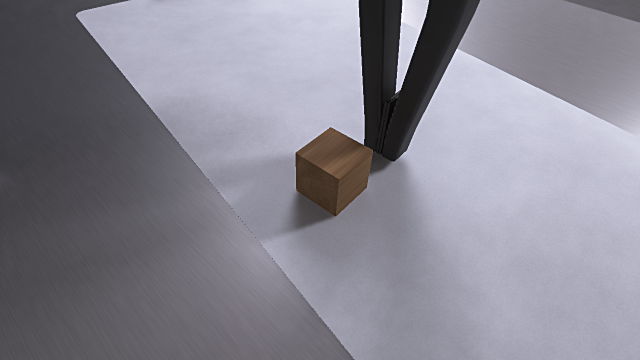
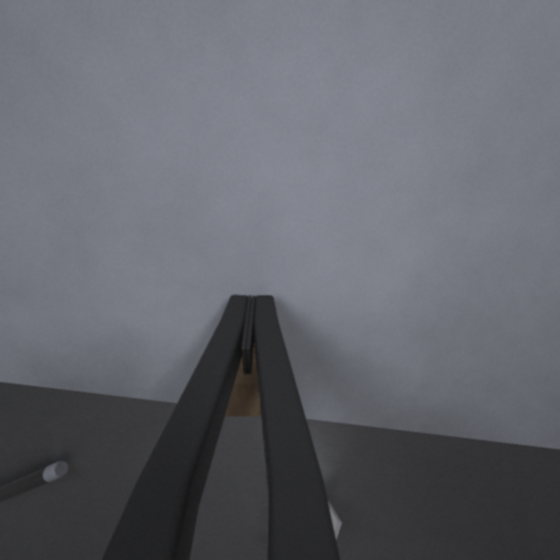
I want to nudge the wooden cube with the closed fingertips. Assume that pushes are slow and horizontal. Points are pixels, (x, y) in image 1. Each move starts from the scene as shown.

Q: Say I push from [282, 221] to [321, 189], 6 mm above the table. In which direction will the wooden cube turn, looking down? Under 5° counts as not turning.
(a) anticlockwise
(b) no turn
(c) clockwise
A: b

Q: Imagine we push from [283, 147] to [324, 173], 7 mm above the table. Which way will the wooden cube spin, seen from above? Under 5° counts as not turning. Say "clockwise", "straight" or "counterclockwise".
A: straight

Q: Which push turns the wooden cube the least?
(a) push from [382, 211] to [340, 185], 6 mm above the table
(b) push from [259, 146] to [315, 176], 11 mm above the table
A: (a)
